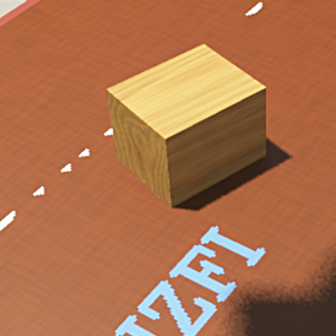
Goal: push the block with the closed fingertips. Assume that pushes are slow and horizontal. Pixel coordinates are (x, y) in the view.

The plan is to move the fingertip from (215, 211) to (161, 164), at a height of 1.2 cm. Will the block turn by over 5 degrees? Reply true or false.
true
